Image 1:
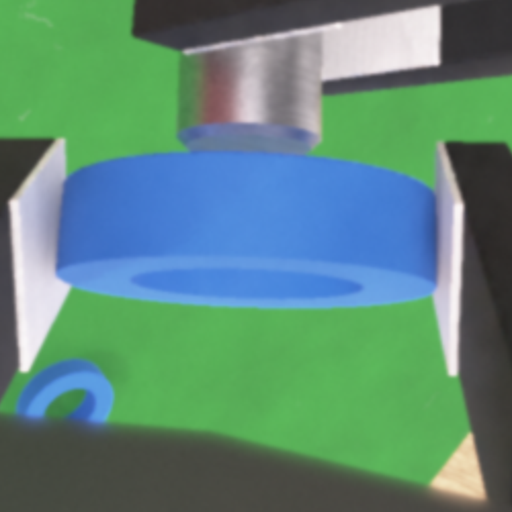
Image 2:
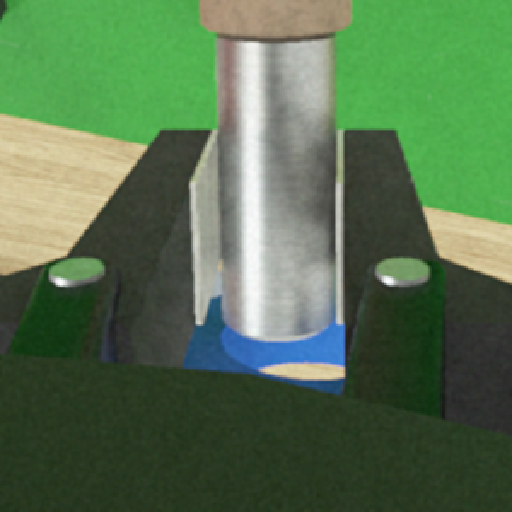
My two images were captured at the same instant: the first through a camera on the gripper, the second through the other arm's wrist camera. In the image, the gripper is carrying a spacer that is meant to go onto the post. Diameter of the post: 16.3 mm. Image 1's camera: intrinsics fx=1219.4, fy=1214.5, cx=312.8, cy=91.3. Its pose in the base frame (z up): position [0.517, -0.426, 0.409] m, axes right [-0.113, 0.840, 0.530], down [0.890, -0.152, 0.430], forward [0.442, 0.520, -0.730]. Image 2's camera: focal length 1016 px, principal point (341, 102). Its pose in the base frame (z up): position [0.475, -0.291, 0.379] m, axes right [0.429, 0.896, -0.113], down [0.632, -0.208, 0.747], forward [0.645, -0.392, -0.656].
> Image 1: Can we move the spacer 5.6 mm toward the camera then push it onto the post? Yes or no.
Yes. It's already straight, so go ahead.

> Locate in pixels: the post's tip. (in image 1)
(248, 147)

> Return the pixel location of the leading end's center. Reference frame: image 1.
(251, 193)

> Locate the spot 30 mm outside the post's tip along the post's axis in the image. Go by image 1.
(242, 425)

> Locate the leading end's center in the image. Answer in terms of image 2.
(311, 336)

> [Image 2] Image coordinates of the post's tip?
(280, 319)

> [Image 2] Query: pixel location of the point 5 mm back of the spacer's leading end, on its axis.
(310, 368)

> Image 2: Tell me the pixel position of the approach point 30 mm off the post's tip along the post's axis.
(282, 509)

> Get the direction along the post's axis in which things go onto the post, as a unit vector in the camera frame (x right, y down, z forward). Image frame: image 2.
[0.00, -0.98, -0.21]

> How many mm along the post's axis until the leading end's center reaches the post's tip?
4.3 mm

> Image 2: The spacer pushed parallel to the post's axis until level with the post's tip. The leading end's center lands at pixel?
(311, 309)

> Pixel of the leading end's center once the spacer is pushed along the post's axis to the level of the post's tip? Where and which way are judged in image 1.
(251, 157)

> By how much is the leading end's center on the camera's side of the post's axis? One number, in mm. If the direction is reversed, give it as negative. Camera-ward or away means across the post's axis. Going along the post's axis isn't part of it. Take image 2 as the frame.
-3.3

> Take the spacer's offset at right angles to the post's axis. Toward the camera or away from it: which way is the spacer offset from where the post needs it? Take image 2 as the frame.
Away
